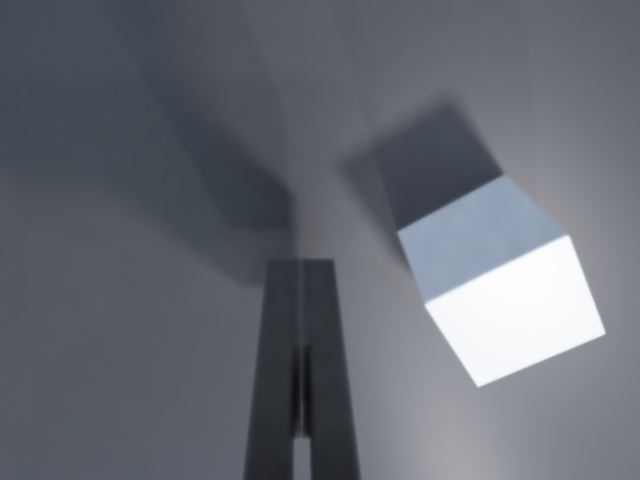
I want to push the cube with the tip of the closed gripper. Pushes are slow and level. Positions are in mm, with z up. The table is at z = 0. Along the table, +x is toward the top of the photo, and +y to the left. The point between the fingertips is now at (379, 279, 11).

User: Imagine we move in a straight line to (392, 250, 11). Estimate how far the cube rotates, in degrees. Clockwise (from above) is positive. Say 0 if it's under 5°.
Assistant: 34

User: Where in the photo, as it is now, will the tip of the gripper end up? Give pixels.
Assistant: (457, 247)

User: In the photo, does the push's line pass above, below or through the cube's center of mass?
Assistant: Above it

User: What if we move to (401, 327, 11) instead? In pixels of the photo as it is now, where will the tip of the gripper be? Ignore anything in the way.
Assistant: (7, 210)

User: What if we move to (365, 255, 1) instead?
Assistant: (405, 320)
